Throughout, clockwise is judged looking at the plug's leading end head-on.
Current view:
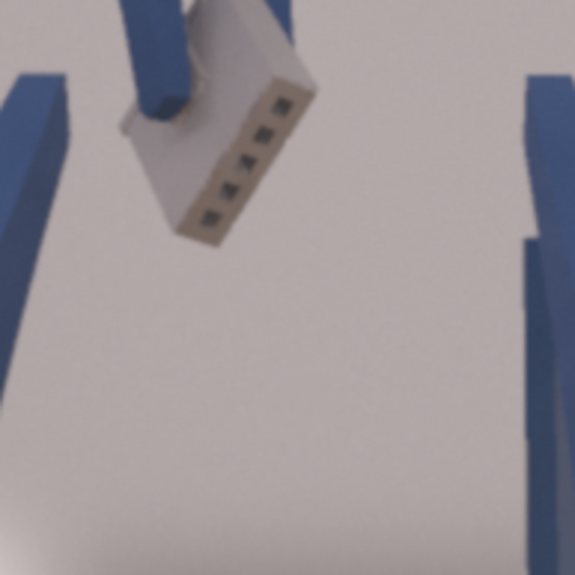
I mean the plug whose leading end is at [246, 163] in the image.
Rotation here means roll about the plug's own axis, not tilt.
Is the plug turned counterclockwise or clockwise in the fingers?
Clockwise
